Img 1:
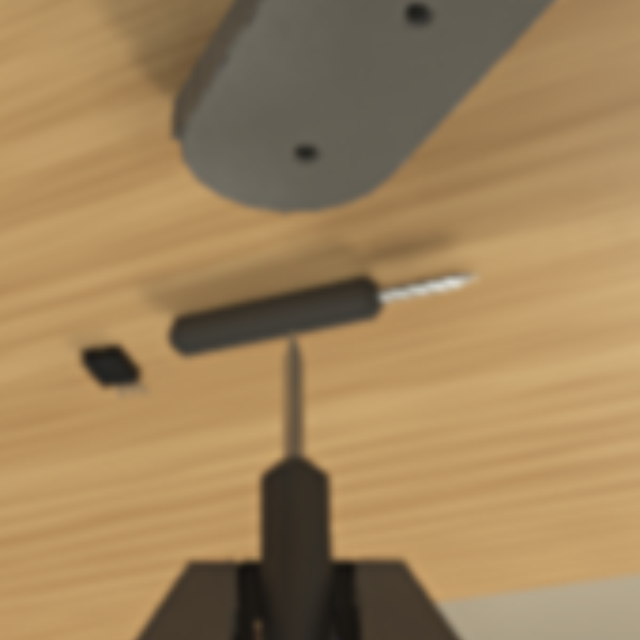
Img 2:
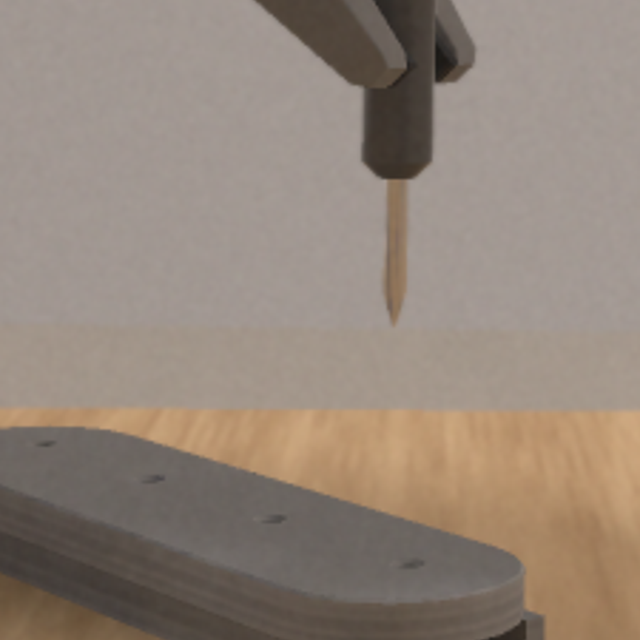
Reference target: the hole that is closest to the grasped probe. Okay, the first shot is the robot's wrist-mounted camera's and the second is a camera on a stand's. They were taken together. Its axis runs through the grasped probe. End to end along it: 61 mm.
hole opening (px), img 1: (305, 154)
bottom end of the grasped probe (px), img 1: (292, 331)
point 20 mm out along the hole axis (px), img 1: (308, 277)
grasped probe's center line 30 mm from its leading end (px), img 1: (295, 559)
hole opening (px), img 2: (408, 563)
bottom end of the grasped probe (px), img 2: (394, 326)
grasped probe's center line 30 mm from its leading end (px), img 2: (398, 80)
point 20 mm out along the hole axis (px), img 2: (414, 401)
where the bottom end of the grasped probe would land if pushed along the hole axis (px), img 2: (384, 565)
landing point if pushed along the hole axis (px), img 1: (290, 145)

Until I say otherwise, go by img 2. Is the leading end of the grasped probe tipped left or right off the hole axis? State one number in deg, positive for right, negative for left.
1.2

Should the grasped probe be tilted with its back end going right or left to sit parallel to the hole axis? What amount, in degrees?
right, 1.2°

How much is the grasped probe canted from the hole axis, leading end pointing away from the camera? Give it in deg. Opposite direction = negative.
-0.9

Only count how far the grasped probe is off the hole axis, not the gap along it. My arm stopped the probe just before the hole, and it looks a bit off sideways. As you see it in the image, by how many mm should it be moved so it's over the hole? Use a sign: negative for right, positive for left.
-3 mm

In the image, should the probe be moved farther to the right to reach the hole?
Yes

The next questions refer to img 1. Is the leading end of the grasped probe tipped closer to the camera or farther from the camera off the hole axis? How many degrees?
farther, 1.4°
